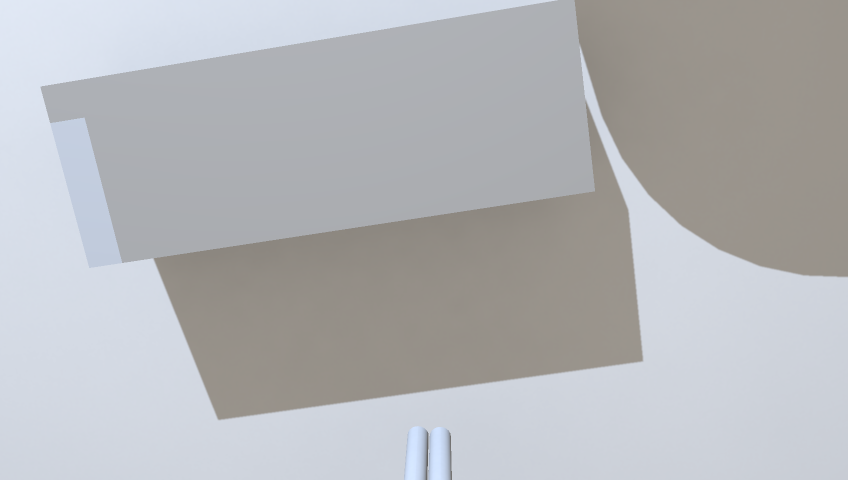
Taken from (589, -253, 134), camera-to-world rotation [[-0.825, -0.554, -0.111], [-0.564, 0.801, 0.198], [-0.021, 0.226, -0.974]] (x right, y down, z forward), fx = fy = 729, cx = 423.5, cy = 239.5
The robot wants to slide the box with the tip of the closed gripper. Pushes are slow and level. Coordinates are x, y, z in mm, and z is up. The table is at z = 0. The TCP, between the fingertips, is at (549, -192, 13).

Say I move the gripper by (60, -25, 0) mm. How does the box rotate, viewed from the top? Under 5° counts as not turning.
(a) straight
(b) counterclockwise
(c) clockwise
c

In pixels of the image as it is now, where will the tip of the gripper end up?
(216, 177)

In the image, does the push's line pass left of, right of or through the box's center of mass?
Left of it
